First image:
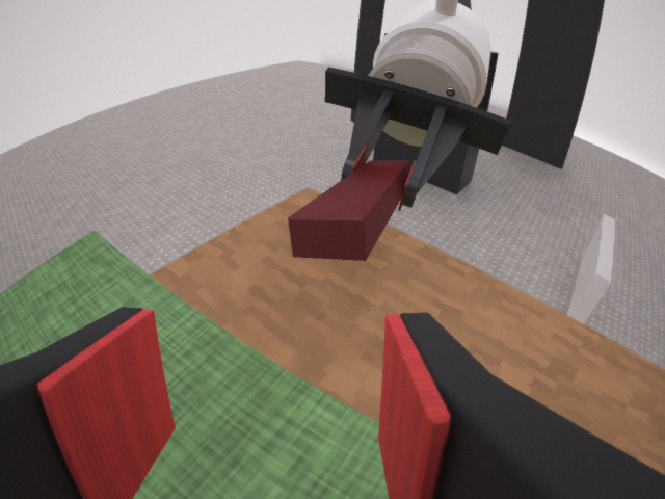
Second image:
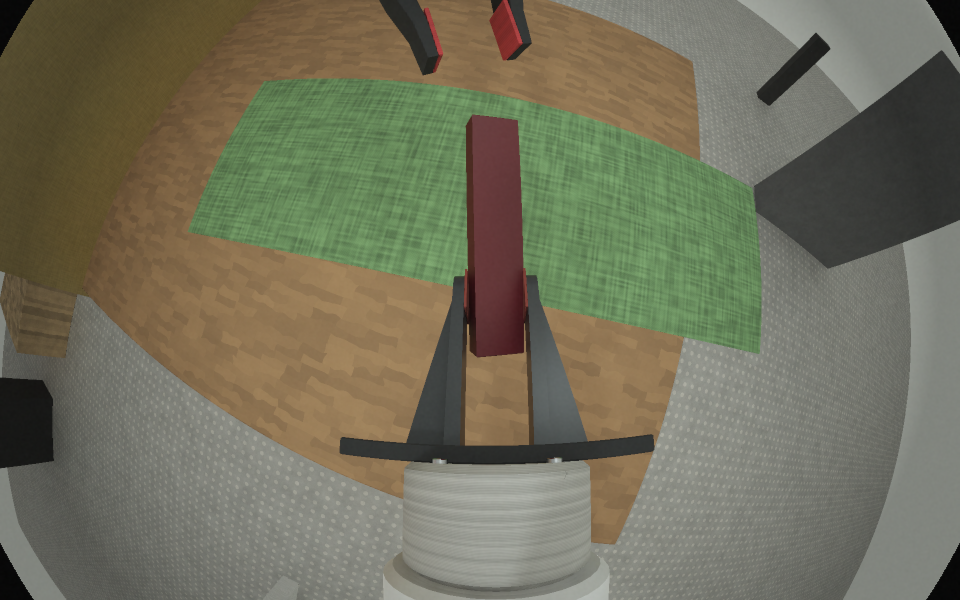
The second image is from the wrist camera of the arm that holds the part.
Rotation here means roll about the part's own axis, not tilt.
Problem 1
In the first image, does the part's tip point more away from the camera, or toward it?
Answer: toward
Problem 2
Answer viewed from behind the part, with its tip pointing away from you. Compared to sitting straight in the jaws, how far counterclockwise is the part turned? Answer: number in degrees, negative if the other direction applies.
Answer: -19
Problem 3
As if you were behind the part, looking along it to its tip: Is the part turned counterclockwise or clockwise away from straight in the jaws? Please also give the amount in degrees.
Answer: 19 degrees clockwise
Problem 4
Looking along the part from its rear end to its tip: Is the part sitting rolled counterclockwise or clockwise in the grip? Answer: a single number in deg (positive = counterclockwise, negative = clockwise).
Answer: -19
